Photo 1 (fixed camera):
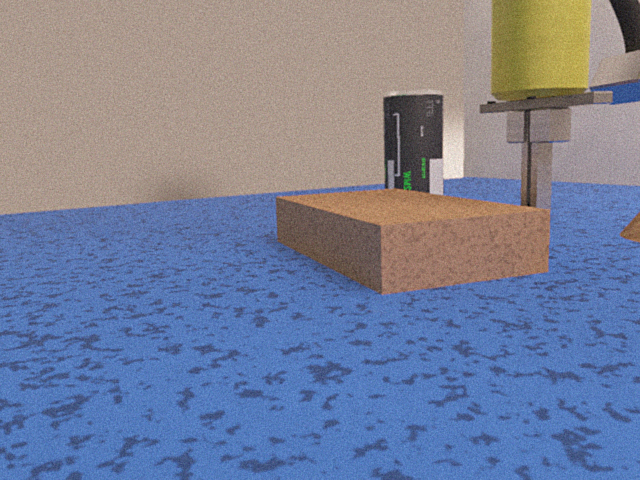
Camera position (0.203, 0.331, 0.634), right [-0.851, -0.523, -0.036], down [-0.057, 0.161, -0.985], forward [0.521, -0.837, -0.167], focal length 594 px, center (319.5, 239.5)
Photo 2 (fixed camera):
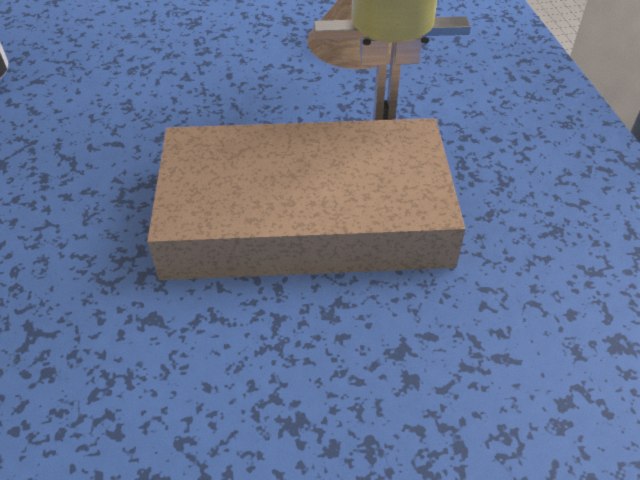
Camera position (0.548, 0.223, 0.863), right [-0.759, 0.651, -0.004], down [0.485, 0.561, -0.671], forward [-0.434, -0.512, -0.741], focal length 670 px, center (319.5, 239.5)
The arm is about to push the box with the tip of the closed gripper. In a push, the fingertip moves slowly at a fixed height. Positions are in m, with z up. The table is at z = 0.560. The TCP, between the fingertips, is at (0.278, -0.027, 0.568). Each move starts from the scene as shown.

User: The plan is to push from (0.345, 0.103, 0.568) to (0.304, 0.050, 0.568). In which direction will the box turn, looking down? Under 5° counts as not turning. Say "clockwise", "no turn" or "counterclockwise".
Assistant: counterclockwise

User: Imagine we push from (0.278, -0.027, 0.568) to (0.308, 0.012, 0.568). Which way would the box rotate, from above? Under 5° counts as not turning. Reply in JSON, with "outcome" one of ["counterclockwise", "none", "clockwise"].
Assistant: {"outcome": "clockwise"}

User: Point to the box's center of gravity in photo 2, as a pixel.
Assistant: (305, 194)

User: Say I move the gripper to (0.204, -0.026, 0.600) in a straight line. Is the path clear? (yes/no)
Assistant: yes

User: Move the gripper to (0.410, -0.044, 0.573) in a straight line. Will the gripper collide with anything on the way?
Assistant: Yes

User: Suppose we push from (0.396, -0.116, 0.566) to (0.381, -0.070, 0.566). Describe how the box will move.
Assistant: It slides, and turns counterclockwise by about 10° (seen from above).

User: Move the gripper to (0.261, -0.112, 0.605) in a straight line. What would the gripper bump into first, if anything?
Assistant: Nothing

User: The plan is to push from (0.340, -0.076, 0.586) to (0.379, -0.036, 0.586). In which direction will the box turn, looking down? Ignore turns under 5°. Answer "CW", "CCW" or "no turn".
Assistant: CCW

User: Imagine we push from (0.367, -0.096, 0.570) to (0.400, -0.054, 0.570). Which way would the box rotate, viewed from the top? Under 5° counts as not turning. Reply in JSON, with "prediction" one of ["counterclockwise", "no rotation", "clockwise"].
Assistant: {"prediction": "counterclockwise"}

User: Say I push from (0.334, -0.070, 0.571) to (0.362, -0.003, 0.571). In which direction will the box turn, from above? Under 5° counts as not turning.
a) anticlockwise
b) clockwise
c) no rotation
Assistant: c
